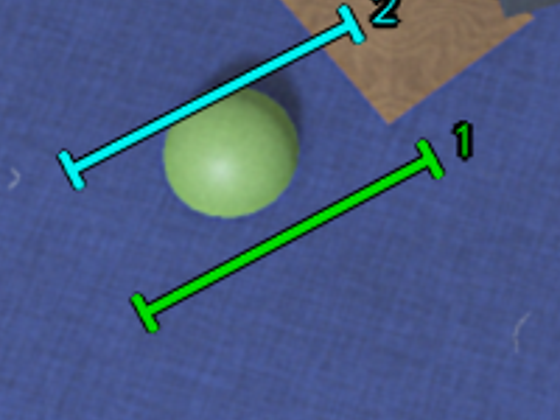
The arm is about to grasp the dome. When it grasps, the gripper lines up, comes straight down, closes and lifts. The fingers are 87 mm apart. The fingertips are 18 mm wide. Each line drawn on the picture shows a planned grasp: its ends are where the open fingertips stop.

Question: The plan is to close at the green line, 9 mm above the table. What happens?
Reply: The fingers miss it, and close on air.
